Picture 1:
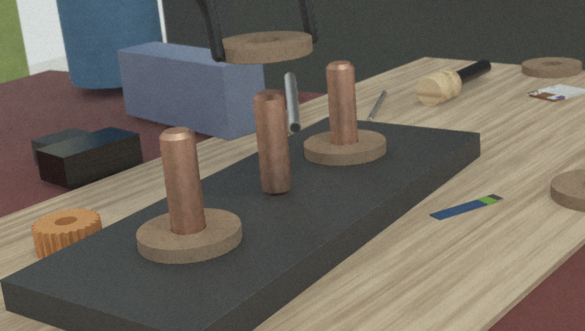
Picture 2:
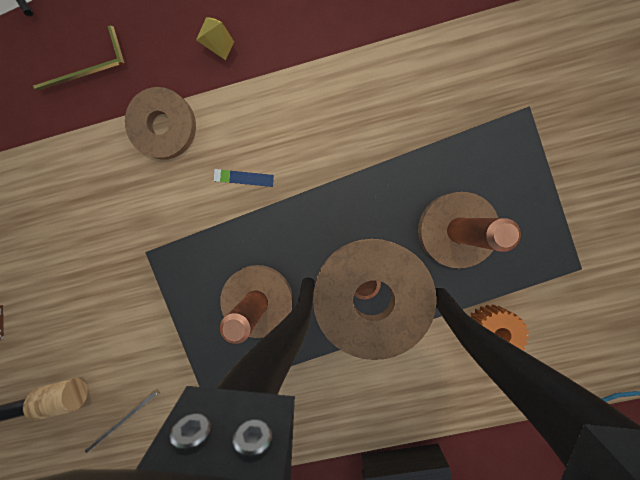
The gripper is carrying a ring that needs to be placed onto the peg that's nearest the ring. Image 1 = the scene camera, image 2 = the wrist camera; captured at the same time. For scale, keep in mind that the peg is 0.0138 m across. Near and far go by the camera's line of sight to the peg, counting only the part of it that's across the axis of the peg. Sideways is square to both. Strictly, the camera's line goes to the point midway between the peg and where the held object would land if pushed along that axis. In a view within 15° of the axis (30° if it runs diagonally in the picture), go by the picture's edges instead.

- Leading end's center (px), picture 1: [264, 54]
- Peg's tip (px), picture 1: [268, 92]
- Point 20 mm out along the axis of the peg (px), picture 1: [264, 47]
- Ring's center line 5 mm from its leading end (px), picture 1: [263, 42]
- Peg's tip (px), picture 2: [365, 284]
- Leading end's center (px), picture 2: [371, 296]
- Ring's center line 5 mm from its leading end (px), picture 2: [373, 300]
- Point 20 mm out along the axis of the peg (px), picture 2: [372, 298]
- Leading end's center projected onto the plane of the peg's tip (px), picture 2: [365, 284]
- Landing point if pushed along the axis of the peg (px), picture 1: [268, 92]
